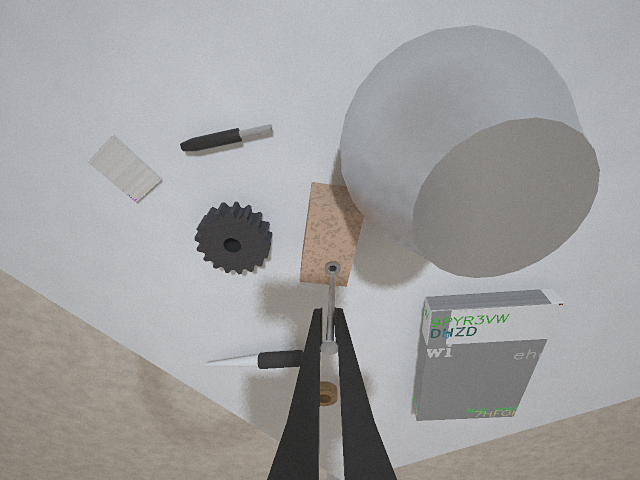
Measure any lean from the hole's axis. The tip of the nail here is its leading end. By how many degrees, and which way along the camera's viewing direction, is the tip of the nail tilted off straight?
4° away from the camera

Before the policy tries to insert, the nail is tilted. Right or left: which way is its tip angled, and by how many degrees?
Right, 3 degrees
